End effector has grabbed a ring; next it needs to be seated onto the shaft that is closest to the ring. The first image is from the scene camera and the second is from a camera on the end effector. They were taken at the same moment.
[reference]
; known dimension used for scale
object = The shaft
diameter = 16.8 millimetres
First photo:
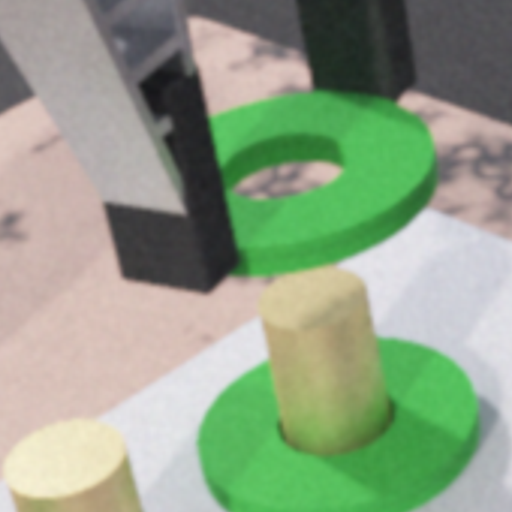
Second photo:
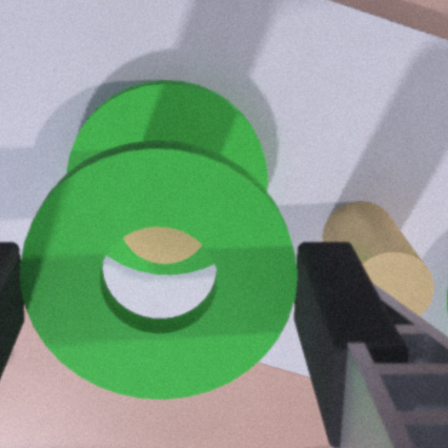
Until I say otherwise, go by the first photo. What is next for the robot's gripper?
It's lined up and straight, so push it straight on.
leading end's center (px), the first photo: (290, 194)
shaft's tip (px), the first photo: (312, 297)
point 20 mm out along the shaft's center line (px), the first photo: (290, 184)
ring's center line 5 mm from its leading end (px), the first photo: (284, 165)
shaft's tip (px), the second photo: (164, 223)
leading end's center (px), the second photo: (159, 267)
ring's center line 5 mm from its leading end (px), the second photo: (158, 281)
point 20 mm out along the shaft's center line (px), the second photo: (161, 269)
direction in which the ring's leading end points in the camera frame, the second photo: [0.00, -0.31, 0.95]
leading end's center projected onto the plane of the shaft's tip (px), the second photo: (162, 226)
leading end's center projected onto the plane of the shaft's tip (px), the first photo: (310, 295)
